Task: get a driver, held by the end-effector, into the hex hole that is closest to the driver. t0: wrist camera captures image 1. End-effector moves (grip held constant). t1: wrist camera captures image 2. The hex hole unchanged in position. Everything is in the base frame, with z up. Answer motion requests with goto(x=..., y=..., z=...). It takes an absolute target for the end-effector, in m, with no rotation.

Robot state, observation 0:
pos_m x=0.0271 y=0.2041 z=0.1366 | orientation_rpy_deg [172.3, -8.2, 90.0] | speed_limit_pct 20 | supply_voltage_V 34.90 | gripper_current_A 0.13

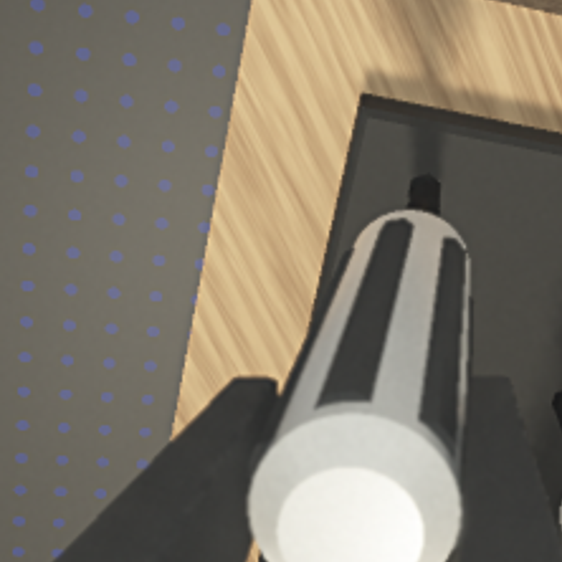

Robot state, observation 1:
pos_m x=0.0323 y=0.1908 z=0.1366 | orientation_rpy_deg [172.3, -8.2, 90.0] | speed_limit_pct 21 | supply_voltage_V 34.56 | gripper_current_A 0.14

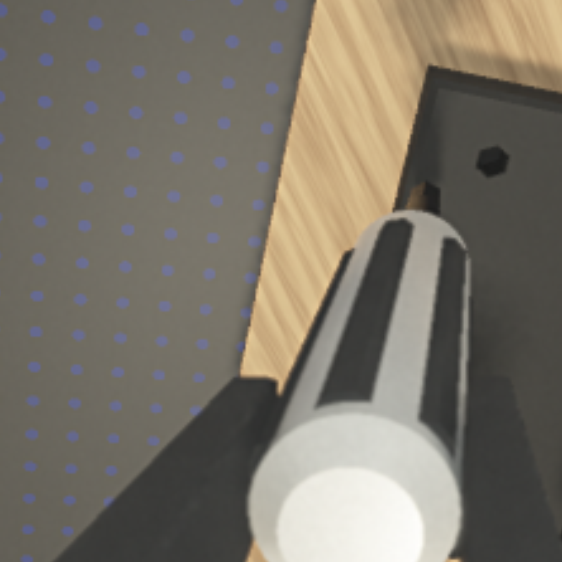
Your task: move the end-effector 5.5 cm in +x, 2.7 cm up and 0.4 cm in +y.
goto(x=0.0873, y=0.1948, z=0.1636)
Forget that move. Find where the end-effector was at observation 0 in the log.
x=0.0271 y=0.2041 z=0.1366
